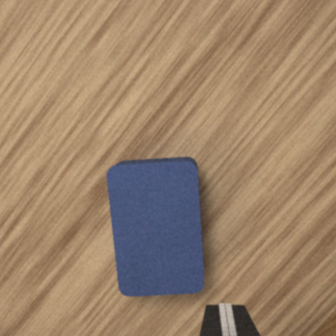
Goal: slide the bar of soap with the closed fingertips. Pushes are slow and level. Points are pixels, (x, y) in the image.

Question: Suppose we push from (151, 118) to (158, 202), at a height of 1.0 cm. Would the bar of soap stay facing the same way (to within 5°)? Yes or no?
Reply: Yes
